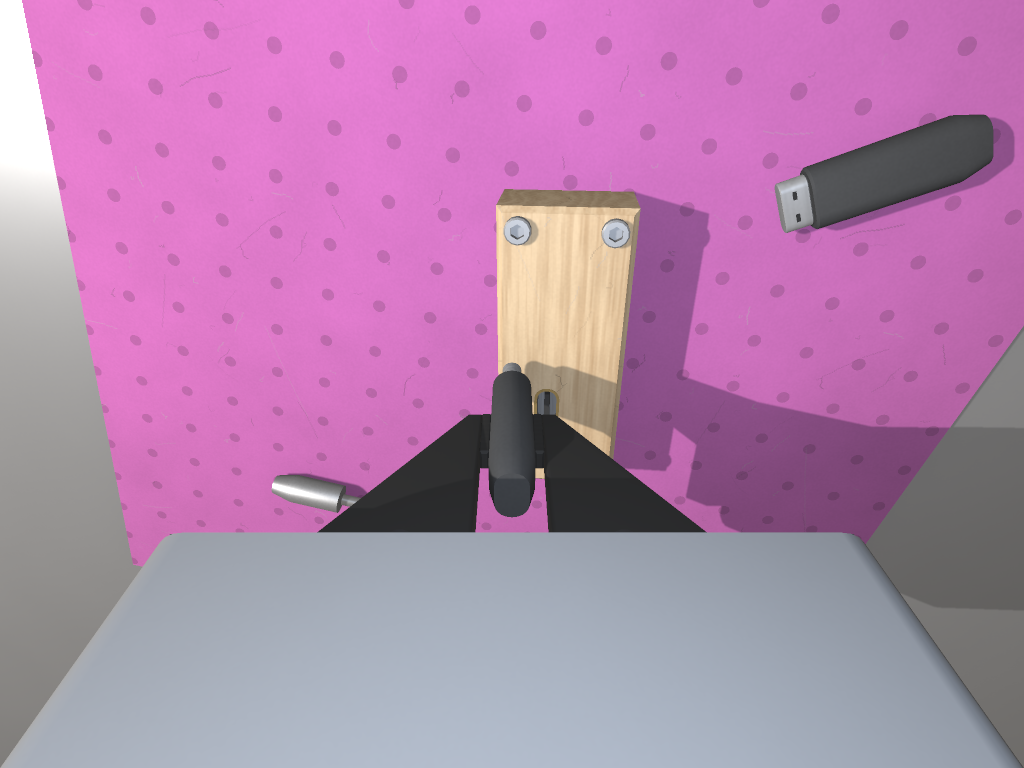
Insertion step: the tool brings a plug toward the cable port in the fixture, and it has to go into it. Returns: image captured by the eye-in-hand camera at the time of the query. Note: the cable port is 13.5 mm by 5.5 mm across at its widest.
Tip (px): (511, 383)
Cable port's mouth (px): (546, 411)
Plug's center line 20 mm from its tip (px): (511, 424)
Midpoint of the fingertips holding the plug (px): (511, 421)
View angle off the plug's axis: 30°
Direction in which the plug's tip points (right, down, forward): [0.00, -0.51, 0.86]
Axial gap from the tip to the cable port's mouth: 5.0 mm
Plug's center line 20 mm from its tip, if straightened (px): (504, 424)
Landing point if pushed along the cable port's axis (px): (513, 374)
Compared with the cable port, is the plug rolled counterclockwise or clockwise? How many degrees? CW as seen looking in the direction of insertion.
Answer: 0°
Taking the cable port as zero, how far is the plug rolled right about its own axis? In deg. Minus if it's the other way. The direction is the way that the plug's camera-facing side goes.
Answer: 0
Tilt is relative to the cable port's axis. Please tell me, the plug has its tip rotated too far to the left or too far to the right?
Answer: Too far to the left.
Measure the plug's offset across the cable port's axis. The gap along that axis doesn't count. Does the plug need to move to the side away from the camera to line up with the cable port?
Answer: Yes
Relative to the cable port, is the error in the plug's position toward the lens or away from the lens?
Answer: Toward the lens
